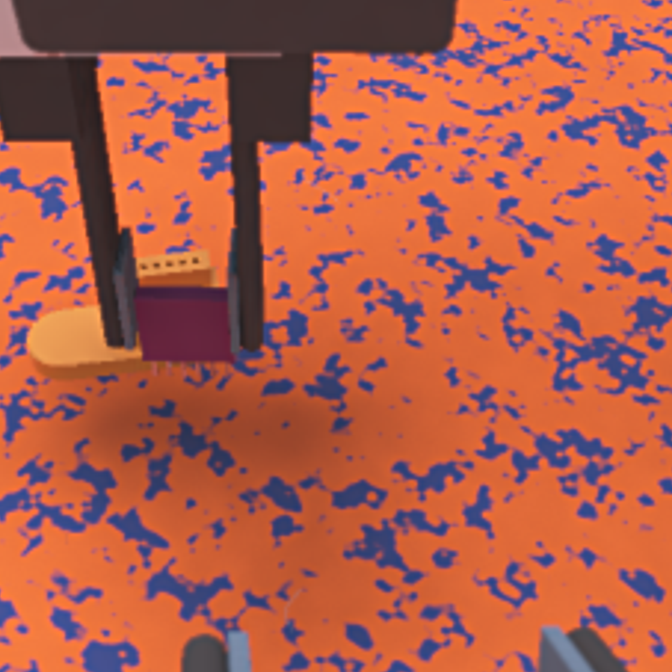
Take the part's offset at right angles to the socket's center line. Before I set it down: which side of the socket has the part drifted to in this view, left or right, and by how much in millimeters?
Right, 5 millimeters
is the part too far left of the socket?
no
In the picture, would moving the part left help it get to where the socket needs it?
Yes
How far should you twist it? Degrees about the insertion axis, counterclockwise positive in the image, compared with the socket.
+12
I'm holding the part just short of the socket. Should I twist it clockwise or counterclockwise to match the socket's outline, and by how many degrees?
Counterclockwise, 12 degrees.
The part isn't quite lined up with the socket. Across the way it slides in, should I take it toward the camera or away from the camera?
away
